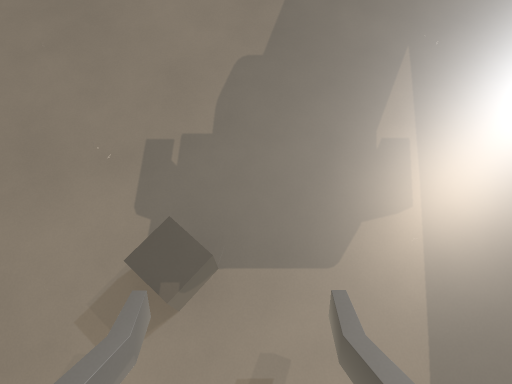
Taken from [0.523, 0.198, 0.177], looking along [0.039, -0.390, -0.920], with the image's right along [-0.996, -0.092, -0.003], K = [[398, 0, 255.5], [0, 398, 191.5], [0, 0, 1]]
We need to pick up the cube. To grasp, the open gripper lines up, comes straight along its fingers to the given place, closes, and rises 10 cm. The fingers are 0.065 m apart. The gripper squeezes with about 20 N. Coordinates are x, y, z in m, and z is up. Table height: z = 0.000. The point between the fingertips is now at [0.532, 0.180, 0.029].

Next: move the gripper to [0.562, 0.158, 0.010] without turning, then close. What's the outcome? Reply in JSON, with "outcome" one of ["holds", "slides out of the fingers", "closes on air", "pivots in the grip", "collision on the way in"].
{"outcome": "holds"}

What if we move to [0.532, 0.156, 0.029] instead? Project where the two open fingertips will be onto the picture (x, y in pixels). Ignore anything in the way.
[161, 240] and [331, 239]
